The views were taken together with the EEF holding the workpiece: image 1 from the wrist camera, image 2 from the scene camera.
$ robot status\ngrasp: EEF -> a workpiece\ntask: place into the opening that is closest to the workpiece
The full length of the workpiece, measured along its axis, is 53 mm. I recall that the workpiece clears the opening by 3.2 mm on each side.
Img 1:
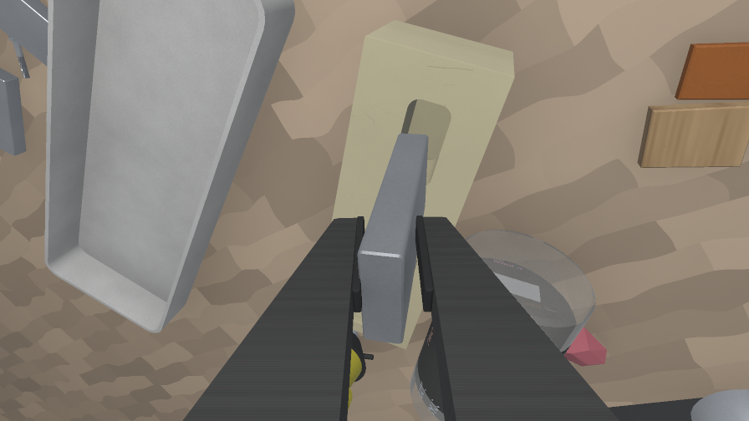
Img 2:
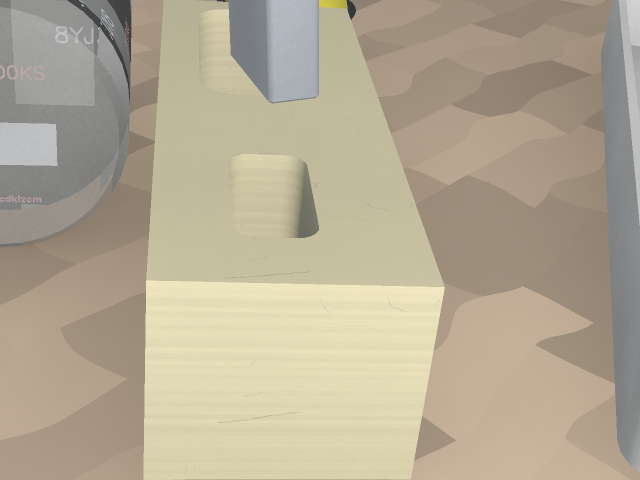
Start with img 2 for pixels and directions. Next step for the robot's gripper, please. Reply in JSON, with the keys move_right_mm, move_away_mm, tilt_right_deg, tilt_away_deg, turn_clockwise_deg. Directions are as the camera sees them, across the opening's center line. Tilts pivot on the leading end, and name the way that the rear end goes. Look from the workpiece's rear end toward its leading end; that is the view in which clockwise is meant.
{"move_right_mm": 1.4, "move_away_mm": 1.5, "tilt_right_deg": 5, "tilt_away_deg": -2, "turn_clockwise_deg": 13}
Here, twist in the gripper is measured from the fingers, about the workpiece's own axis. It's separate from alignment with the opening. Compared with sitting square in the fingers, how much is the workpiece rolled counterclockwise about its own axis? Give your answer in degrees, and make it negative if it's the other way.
0
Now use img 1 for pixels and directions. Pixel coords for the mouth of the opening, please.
(419, 145)
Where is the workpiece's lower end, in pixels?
(412, 172)
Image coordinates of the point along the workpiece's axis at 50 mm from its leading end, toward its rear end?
(383, 293)
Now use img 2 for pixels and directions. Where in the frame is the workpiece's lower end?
(272, 75)
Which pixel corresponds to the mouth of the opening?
(271, 193)
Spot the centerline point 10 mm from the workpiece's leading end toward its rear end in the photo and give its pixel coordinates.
(271, 18)
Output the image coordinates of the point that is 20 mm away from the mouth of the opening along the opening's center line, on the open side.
(279, 91)
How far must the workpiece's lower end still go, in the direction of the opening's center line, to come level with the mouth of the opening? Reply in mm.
23.4 mm
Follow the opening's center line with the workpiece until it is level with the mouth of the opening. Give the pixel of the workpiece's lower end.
(263, 196)
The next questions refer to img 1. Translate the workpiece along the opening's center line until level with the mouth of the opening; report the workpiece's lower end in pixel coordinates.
(425, 143)
